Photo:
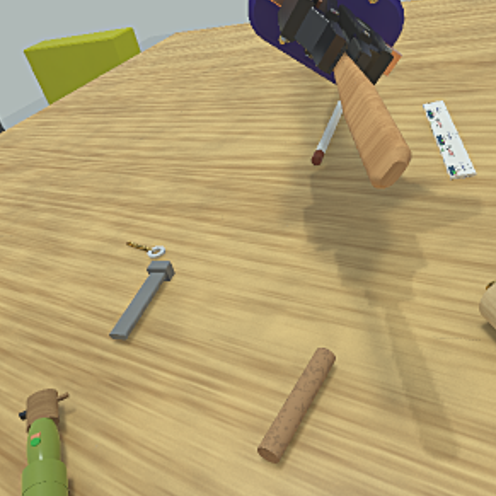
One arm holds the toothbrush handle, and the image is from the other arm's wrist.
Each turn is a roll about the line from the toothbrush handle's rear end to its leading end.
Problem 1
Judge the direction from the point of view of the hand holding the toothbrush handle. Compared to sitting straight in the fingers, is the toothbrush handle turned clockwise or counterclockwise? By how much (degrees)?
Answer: 0°
